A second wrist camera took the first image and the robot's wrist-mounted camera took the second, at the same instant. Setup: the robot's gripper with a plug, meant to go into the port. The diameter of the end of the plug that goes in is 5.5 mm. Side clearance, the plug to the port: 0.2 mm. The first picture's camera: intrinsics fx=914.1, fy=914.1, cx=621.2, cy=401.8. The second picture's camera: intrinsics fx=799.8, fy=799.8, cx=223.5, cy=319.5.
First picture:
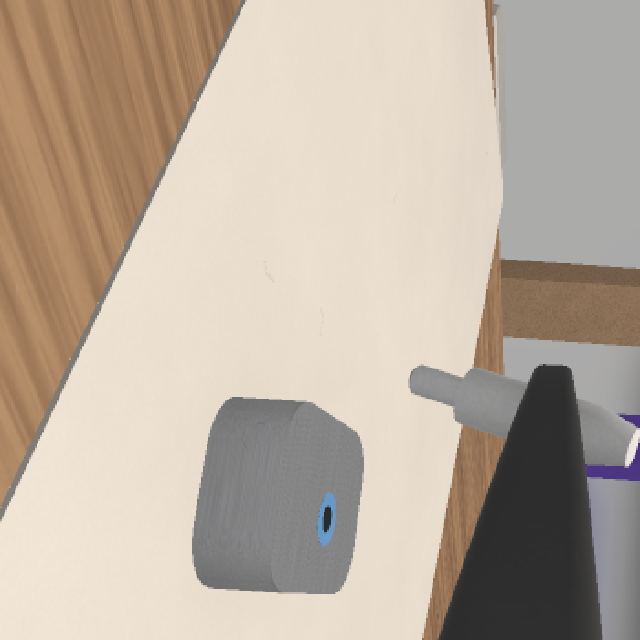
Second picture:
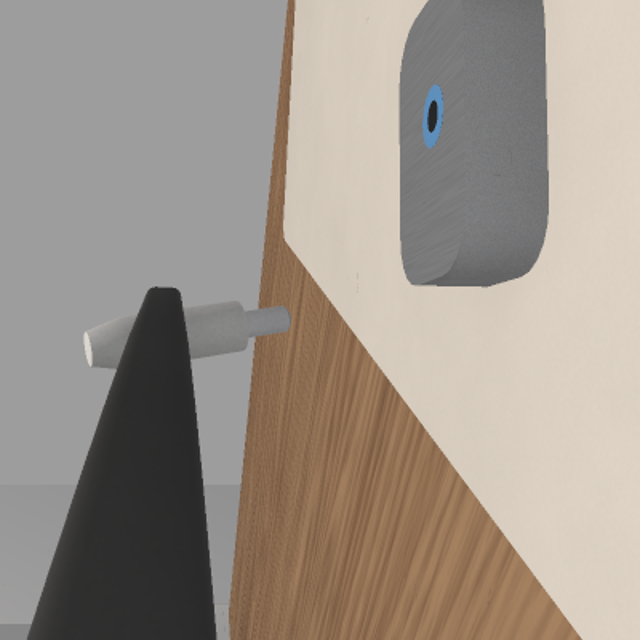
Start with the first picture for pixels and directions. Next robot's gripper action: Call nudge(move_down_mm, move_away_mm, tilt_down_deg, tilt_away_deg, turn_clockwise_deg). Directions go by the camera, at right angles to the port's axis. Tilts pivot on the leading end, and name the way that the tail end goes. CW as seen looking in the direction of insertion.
nudge(28.5, 32.3, -14, 12, 0)
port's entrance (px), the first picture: (326, 519)
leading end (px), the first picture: (413, 378)
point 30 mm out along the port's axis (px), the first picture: (467, 529)
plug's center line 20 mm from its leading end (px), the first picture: (514, 410)
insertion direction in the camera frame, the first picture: [-1.00, -0.07, 0.01]
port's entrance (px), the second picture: (432, 116)
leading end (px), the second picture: (287, 318)
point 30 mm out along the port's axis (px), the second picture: (271, 111)
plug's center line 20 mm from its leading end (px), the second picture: (197, 332)
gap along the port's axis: 0.0234 m
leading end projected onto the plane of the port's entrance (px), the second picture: (397, 319)
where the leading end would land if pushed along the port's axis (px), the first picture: (284, 369)
